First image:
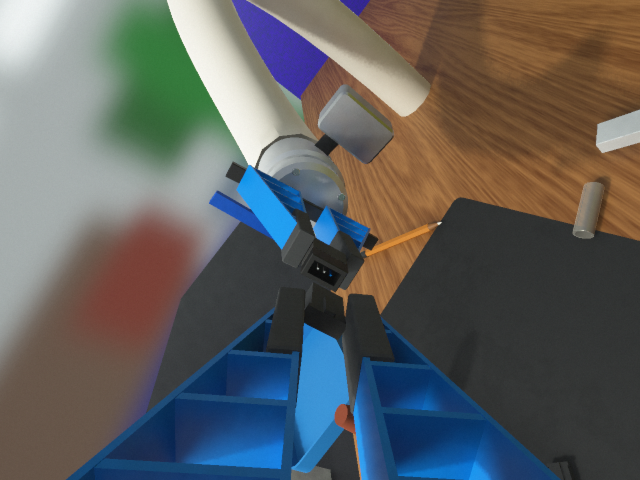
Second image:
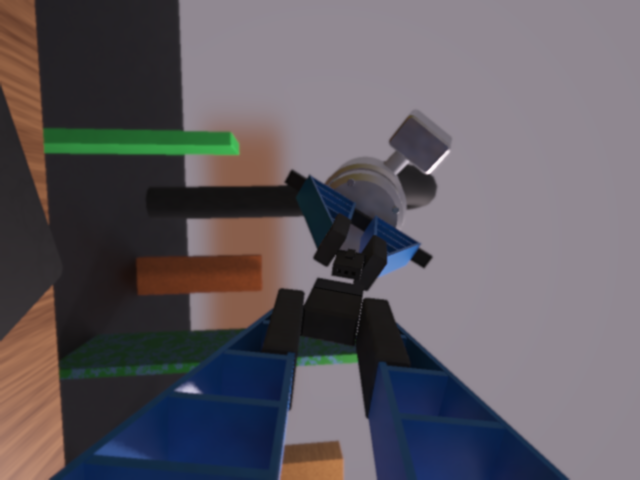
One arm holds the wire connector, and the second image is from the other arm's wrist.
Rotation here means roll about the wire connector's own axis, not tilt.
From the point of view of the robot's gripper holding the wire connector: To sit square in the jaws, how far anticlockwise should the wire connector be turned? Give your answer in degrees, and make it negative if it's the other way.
24
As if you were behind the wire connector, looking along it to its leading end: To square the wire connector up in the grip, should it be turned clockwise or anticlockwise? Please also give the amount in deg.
24° anticlockwise
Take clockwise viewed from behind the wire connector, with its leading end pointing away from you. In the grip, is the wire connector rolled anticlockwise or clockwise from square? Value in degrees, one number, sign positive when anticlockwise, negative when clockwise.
-24
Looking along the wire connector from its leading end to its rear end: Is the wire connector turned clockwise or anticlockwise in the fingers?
anticlockwise
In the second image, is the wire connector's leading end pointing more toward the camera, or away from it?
toward
